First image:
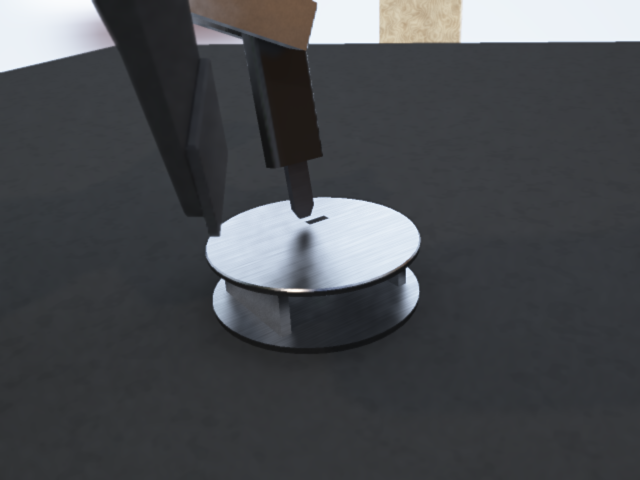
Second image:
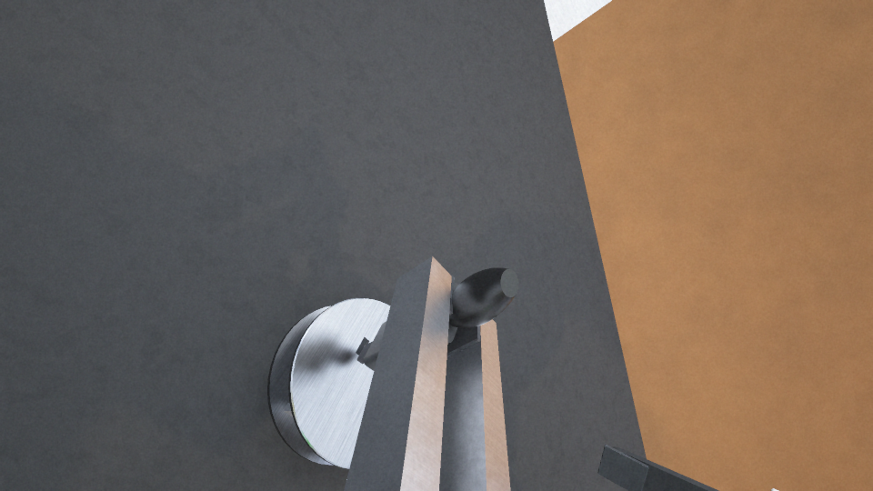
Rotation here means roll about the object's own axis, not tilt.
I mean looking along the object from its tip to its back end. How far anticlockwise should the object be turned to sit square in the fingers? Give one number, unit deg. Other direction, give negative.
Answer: 0
